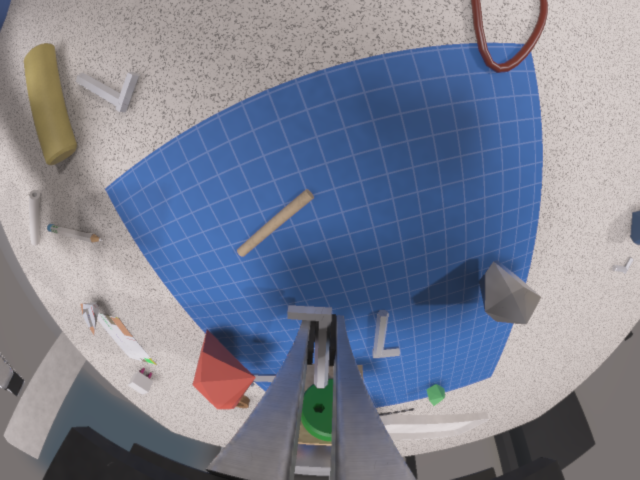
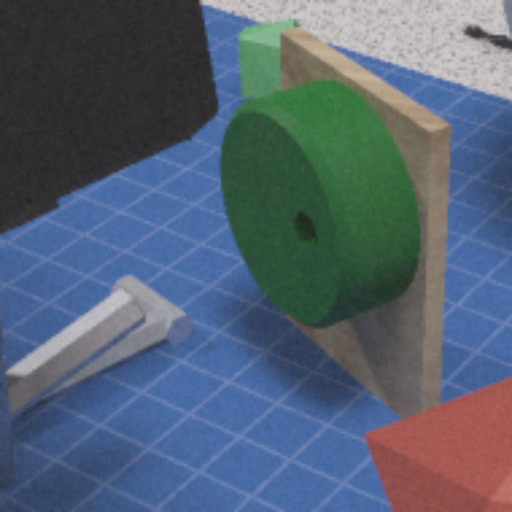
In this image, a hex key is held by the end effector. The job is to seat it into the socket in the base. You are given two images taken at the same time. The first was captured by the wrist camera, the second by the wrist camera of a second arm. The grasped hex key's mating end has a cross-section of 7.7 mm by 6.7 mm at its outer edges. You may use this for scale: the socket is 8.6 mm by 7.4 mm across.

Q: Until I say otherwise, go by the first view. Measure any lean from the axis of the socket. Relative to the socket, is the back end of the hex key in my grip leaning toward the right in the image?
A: No
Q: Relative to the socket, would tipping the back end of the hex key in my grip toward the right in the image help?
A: Yes
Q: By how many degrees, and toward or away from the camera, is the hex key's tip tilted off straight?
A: 19 degrees, toward the camera.
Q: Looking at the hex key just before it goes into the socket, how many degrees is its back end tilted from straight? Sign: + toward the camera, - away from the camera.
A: -19°
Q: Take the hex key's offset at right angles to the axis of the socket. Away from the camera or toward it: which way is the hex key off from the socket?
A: away
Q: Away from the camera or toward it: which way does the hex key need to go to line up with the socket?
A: toward
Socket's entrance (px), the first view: (318, 407)
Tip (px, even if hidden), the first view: (320, 384)
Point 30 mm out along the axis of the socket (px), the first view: (320, 391)
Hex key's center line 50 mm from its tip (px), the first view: (323, 310)
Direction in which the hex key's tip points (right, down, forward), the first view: [-0.03, 0.98, 0.21]
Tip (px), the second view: (135, 303)
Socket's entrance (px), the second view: (305, 231)
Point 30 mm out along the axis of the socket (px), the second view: (166, 282)
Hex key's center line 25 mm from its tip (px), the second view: (17, 390)
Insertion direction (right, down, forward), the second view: [0.78, -0.26, 0.57]
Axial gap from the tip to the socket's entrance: 36.4 mm
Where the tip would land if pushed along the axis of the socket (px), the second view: (306, 240)
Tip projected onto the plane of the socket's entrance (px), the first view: (318, 405)
